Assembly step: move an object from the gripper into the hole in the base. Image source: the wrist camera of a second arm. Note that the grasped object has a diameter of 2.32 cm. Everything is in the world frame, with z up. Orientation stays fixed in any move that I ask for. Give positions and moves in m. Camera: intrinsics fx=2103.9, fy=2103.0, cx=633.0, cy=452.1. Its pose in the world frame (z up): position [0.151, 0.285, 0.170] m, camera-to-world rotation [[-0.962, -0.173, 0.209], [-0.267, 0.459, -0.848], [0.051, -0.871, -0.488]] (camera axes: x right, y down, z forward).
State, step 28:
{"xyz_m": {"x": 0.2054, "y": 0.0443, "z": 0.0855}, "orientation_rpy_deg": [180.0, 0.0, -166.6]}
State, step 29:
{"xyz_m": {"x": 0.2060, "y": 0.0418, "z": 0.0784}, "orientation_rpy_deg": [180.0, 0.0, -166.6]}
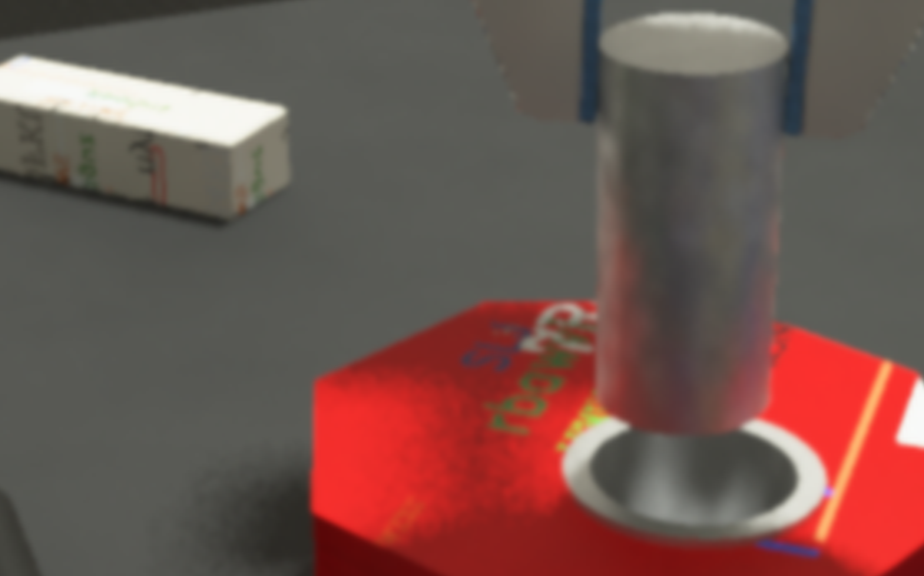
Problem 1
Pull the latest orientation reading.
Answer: [180.0, 0.0, -166.6]
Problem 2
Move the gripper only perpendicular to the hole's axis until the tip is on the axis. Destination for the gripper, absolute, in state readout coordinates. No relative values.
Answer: {"x": 0.2032, "y": 0.0438, "z": 0.0784}
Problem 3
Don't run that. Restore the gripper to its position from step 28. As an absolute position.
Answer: {"x": 0.2054, "y": 0.0443, "z": 0.0855}
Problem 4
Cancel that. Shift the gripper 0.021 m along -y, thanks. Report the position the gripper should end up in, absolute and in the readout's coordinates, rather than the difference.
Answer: {"x": 0.2060, "y": 0.0208, "z": 0.0784}
